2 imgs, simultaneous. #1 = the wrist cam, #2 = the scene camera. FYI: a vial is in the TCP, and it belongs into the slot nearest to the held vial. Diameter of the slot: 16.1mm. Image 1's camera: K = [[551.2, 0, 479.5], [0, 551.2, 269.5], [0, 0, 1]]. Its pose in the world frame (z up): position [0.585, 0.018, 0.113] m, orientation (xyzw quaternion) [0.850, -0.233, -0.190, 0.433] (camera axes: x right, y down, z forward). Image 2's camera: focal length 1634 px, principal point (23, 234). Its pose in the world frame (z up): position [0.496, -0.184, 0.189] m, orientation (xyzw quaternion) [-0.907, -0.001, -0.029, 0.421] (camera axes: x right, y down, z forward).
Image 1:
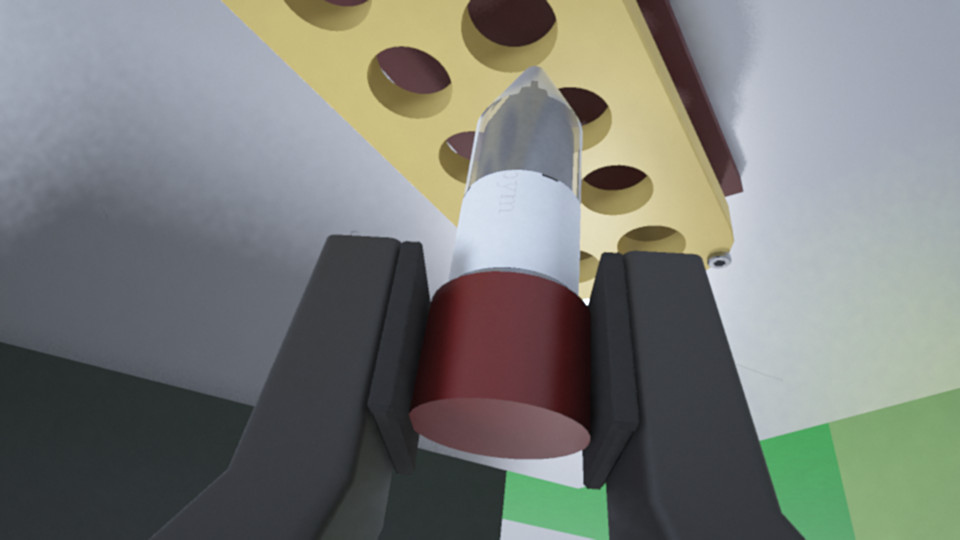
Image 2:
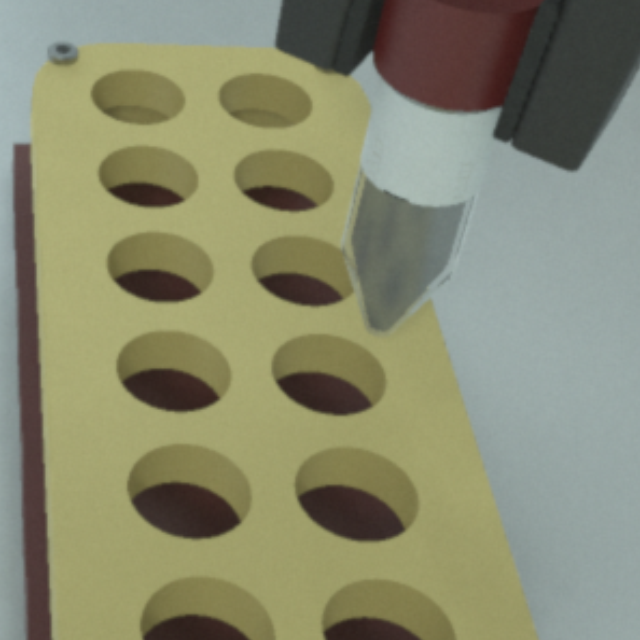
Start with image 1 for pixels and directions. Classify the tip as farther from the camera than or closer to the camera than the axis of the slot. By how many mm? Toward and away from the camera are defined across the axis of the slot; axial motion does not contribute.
0.5 mm closer
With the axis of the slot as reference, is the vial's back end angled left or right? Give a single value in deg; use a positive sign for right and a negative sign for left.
0
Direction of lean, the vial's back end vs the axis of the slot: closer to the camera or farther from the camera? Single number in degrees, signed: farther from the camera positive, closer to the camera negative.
0
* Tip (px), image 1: (535, 76)
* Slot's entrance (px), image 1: (508, 31)
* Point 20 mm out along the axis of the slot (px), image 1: (496, 111)
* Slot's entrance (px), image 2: (328, 373)
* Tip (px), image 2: (378, 327)
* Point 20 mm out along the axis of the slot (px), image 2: (355, 265)
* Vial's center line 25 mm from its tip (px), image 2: (417, 181)
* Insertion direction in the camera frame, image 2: [-0.05, 0.76, 0.64]
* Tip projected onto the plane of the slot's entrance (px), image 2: (362, 388)
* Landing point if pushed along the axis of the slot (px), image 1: (539, 32)
